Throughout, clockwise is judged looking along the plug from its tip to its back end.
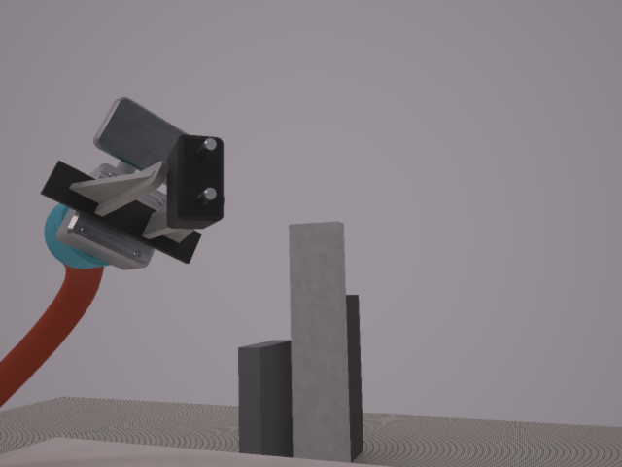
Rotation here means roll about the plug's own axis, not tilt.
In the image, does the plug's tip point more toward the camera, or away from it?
Toward
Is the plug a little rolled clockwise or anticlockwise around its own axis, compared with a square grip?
Anticlockwise
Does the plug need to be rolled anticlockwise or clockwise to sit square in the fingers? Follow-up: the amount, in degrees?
Clockwise, 24.7°
